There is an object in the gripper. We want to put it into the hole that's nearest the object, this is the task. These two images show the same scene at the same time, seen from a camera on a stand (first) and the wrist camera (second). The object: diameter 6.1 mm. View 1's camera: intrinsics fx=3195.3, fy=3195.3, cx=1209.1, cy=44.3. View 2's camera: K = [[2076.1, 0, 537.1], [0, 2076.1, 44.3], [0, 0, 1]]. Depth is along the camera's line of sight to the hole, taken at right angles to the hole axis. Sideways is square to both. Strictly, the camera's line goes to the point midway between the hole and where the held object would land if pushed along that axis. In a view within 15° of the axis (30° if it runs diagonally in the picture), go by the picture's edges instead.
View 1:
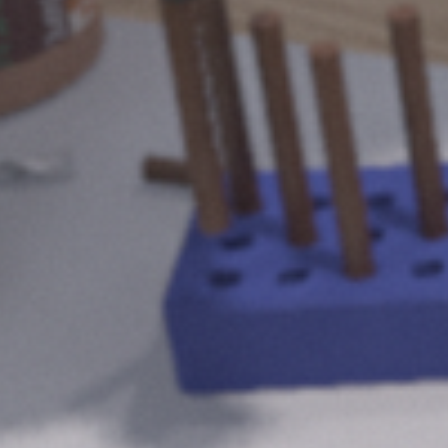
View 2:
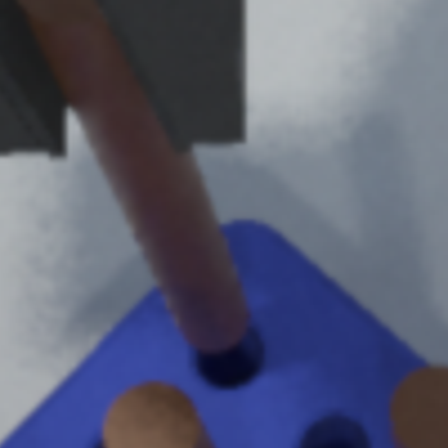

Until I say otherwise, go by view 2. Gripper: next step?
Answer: It's lined up and straight, so push it straight in.
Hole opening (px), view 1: (224, 277)
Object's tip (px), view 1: (215, 225)
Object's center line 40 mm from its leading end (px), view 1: (183, 44)
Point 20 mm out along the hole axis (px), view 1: (208, 190)
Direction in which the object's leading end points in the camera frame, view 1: [0.00, 0.87, 0.49]
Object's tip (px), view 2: (213, 316)
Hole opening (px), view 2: (229, 353)
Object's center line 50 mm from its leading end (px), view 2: (122, 99)
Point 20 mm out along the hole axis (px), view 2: (203, 288)
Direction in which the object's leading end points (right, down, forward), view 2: [-0.03, 0.39, 0.92]
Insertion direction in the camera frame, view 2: [-0.03, 0.40, 0.92]
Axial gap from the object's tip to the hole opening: 12.1 mm
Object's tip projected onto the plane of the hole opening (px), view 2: (228, 353)
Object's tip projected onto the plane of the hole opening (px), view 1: (225, 278)
